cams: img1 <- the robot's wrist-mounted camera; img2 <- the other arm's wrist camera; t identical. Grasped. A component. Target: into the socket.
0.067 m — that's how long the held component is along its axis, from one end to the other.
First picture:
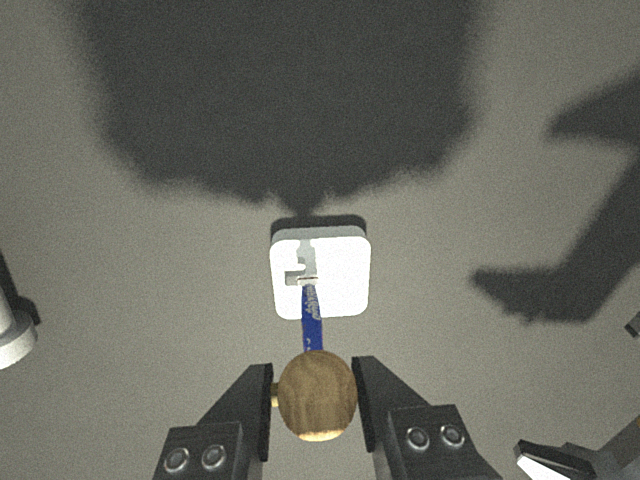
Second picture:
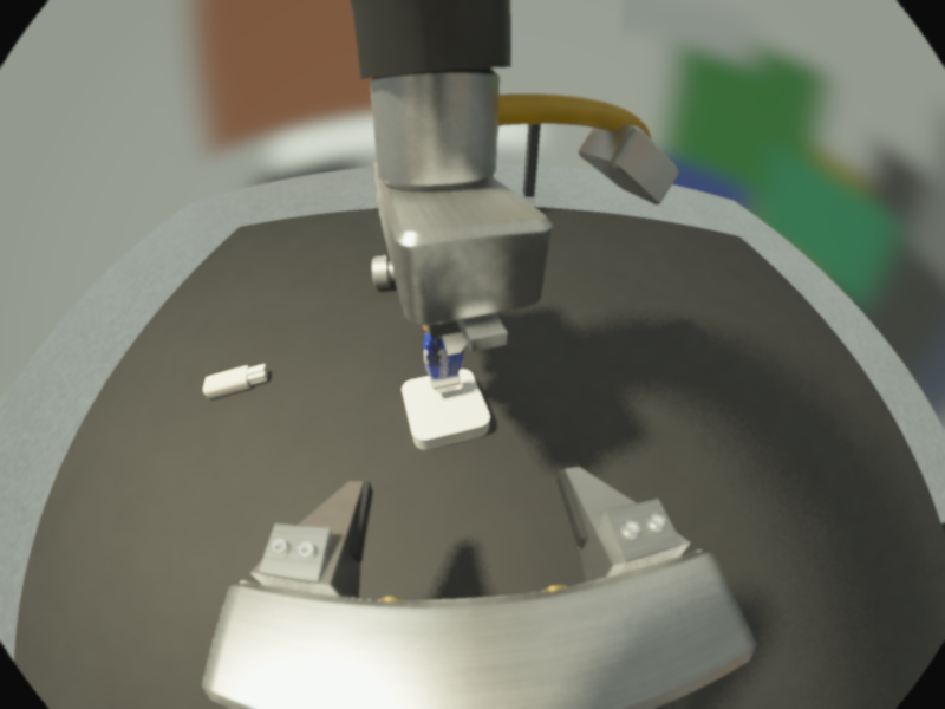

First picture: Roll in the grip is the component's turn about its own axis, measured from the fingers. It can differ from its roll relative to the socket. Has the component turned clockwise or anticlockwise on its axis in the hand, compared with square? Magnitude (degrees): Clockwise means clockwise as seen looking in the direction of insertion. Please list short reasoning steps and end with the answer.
Across its tip, its midline runs from (299, 286) to (316, 284)
Square in the fingers, that would run from (299, 286) to (316, 284)
So it's rolled about 0°
Final answer: 0°
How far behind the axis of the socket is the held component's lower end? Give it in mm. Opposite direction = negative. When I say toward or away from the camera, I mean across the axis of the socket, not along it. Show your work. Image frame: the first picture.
The first picture: tip at (308, 285), socket at (294, 272)
The second picture: tip at (444, 386), socket at (448, 384)
Let g be the gap along the axis, d the offset away from the first picture's camera, and s the offset to the right in the first picture
s ≈ 6.4 mm
In the first picture it looks 6.3 mm out along the axis: 0.57 g + 0.82 d - 0.03 s = 6.3
In the second picture it looks -1.1 mm out along the axis: 0.65 g - 0.14 d - 0.75 s = -1.1
Solving: g = 6.4 mm, d = 3.4 mm
Final answer: +3.4
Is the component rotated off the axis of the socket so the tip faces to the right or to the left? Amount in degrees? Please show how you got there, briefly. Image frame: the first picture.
Tip at (308, 285)
50 mm back along its center line: (315, 373)
If it were straight, that would be at (313, 376)
The difference has a component of 2.2 px to the right
At about 3.01 px/mm, that's 2.2 / 3.01 = 0.7 mm
Its rear end leans asin(0.7 / 50) = 1° that way, so its tip points to the left
Final answer: left, 1°
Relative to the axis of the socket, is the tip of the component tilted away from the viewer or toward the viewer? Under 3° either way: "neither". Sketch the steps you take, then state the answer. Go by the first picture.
If it were straight, the component would be seen about 37° from end-on
It's seen about 36° from end-on
Its rear end leans 37 - 36 = 1° toward the viewer, so its tip points away from the viewer
Final answer: neither
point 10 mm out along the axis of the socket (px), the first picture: (294, 284)
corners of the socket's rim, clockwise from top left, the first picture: (281, 257), (304, 256), (306, 285), (284, 287)
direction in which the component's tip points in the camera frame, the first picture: [-0.08, -0.46, 0.89]
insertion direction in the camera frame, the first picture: [-0.07, -0.48, 0.87]
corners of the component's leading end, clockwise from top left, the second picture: (433, 383), (452, 379), (456, 388), (436, 393)
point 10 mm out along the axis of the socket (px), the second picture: (447, 373)
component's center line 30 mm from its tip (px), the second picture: (443, 351)
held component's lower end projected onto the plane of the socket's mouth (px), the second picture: (445, 392)
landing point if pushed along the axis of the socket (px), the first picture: (307, 277)
